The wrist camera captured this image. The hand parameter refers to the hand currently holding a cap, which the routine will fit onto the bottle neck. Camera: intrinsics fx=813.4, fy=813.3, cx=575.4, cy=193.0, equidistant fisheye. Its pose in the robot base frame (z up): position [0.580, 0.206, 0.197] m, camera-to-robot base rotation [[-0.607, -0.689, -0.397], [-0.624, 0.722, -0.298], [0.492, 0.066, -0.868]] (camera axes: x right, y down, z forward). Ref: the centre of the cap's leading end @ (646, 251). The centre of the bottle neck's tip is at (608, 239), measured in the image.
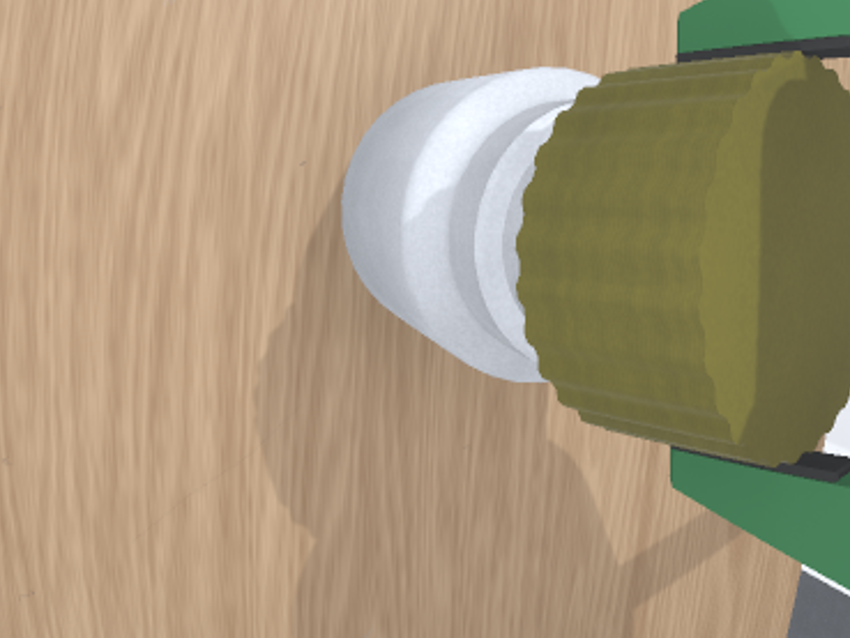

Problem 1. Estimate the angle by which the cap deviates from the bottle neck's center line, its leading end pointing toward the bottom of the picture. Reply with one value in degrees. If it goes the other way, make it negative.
+7
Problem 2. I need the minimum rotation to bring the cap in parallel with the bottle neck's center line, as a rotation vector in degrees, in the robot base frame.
[-15, 11, 0]
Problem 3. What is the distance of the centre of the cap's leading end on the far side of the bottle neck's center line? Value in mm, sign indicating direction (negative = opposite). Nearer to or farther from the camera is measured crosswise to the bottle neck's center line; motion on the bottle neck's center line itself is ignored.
-3.5
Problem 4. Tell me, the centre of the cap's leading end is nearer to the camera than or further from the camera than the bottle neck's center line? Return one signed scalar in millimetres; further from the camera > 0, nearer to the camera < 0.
-3.5
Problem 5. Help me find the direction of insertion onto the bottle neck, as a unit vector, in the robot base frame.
[0.00, 0.00, -1.00]
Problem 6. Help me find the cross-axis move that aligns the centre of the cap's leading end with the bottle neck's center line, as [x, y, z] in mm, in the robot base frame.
[-2.8, -2.2, 0.0]
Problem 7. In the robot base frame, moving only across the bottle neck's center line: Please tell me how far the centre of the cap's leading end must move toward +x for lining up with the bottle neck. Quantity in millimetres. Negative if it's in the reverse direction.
-2.8
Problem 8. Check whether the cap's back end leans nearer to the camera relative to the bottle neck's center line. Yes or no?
no
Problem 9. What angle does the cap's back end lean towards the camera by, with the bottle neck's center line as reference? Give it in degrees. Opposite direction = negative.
-18
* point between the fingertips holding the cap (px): (687, 252)
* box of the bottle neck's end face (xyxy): [483, 104, 713, 371]
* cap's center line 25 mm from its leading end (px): (783, 258)
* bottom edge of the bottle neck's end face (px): (578, 371)
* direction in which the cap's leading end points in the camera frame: [-0.75, -0.01, 0.67]
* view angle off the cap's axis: 53°
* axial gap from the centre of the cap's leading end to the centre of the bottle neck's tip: 17.5 mm
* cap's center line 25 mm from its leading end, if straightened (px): (747, 273)
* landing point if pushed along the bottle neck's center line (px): (591, 238)
